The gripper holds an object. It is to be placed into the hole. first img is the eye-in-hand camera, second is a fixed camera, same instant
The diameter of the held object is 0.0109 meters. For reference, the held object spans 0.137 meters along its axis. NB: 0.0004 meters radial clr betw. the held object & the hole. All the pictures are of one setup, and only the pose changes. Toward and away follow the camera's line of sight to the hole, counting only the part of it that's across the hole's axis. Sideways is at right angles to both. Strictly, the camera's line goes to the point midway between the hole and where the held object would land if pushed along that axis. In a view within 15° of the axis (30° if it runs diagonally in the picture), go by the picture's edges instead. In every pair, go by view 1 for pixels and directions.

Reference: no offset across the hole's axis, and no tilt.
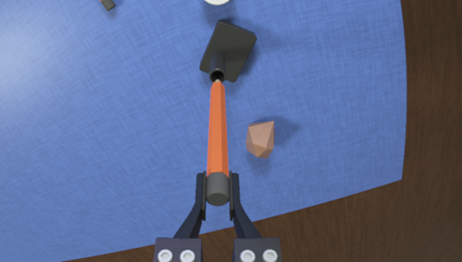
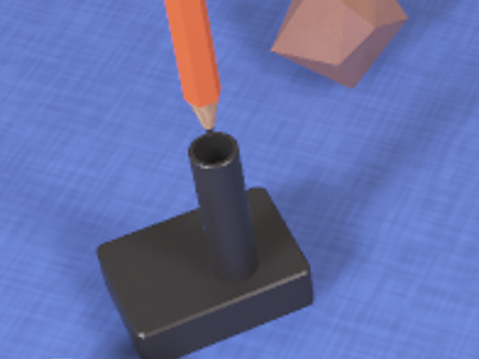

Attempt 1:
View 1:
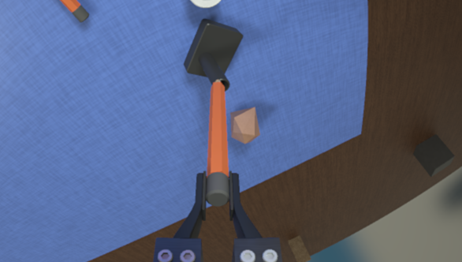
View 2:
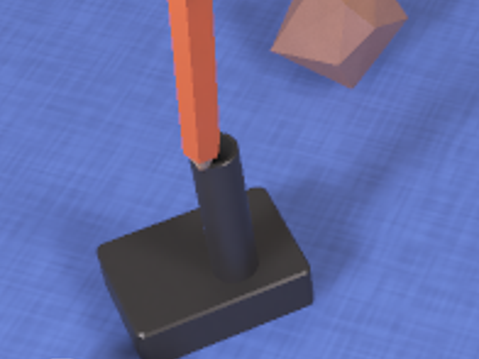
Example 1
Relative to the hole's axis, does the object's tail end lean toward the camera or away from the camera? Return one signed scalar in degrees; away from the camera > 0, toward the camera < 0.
-16.5
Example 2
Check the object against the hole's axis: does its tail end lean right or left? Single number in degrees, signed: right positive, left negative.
-11.3
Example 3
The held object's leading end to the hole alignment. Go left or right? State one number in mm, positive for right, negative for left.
+0.2
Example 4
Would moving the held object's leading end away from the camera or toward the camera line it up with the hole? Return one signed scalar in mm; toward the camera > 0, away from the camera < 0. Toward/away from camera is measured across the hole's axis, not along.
-9.1
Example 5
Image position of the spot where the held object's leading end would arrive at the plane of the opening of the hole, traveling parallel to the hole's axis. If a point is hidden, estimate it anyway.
(217, 79)
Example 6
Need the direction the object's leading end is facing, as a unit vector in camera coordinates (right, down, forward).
[0.00, -0.68, 0.73]

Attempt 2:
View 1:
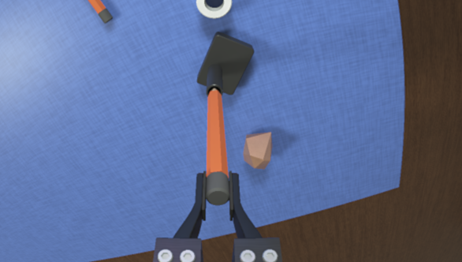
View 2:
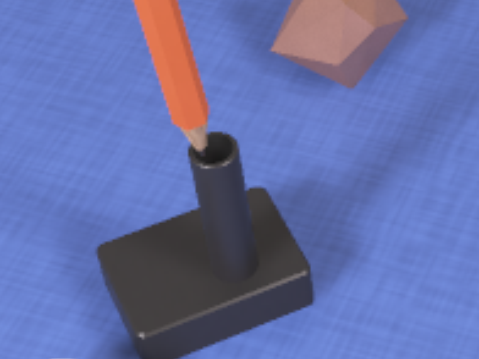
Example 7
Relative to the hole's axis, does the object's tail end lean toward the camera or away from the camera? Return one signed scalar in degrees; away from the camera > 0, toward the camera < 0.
-4.0
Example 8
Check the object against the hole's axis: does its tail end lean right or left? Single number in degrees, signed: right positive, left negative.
+1.1
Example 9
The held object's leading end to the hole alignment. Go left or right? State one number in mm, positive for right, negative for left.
+0.1
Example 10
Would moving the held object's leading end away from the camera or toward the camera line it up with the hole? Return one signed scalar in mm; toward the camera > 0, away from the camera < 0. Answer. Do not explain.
-3.9
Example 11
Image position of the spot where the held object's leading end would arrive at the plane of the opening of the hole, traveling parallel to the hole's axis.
(214, 88)
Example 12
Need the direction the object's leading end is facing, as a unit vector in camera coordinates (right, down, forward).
[-0.02, -0.63, 0.78]

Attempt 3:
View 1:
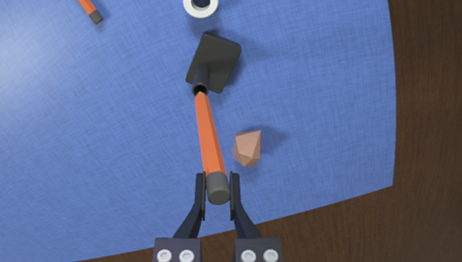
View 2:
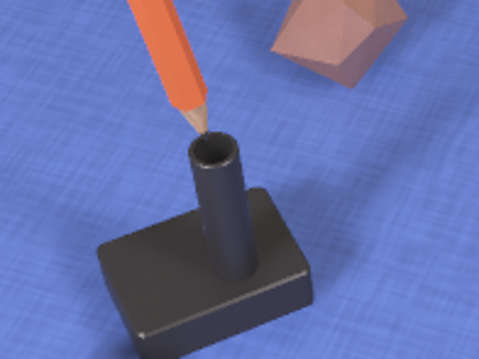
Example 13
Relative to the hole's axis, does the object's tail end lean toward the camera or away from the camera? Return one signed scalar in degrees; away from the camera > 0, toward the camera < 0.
-6.1
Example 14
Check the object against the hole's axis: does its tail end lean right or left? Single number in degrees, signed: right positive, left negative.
+5.9
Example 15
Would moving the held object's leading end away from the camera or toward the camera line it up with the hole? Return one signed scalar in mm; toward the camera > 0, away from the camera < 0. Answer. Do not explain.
-1.5
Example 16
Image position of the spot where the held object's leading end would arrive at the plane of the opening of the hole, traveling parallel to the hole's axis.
(200, 89)
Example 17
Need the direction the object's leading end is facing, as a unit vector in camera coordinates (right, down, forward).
[-0.12, -0.61, 0.79]
